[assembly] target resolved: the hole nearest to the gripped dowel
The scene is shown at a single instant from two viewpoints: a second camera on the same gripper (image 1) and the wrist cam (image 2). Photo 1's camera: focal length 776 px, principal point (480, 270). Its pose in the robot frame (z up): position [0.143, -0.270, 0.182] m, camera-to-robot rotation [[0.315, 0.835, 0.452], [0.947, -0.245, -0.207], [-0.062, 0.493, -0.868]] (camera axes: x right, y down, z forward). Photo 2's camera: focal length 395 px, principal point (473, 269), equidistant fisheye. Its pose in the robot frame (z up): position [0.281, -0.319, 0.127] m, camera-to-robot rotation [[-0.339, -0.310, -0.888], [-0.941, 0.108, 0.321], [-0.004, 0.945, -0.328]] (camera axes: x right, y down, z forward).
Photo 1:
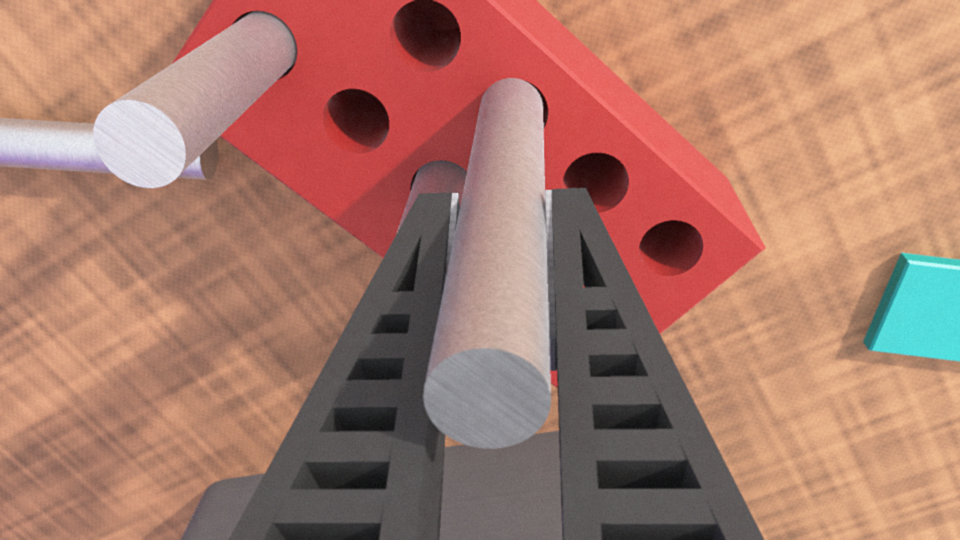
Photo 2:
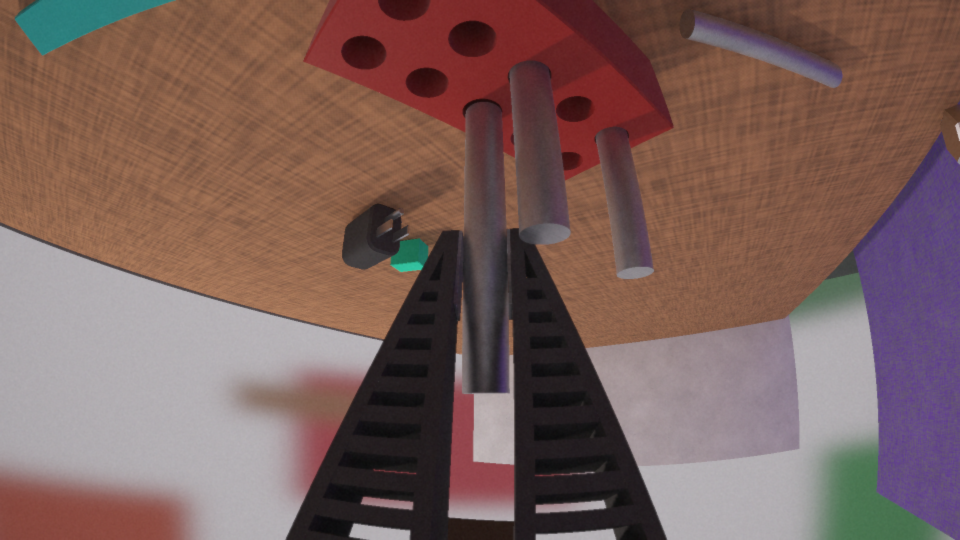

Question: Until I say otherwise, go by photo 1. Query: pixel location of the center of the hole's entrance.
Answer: (514, 112)
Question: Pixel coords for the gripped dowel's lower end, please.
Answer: (511, 108)
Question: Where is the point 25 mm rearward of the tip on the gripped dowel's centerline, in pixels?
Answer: (507, 156)
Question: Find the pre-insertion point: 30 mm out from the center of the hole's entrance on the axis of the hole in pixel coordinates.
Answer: (509, 173)
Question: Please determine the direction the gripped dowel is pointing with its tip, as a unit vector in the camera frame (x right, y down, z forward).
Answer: [0.06, -0.49, 0.87]
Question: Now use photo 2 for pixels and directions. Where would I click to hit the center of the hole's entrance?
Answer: (482, 112)
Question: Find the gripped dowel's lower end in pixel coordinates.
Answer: (483, 114)
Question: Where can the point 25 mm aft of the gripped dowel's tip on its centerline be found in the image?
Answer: (484, 176)
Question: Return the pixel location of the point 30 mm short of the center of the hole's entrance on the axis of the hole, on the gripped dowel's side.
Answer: (483, 188)
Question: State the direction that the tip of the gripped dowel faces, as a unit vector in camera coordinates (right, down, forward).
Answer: [0.00, -0.94, 0.33]
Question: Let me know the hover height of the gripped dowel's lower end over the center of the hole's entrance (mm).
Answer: 0 mm
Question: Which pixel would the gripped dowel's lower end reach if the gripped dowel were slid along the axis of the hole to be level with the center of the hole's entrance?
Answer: (483, 113)
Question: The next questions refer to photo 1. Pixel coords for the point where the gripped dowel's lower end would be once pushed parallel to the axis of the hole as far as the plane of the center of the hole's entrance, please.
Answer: (511, 108)
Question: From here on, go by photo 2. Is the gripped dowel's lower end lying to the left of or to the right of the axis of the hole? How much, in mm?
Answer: 0 mm
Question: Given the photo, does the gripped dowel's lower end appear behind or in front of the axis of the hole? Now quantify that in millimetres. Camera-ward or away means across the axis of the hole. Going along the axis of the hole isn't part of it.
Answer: behind, 1 mm
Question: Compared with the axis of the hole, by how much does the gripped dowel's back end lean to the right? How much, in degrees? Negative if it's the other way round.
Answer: 0.0
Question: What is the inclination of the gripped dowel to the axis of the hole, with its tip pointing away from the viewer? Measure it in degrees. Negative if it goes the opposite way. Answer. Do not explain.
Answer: 0.0
